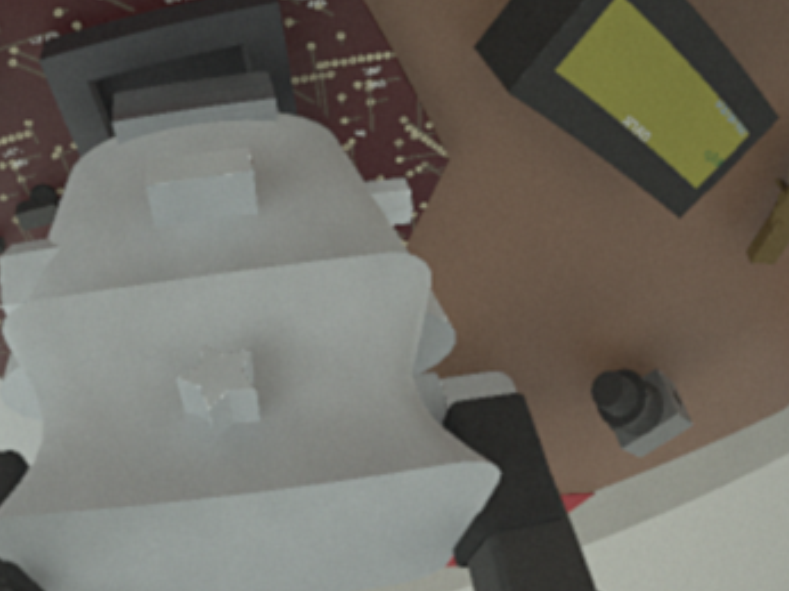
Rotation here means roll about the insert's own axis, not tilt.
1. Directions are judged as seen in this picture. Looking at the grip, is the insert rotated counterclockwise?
Yes
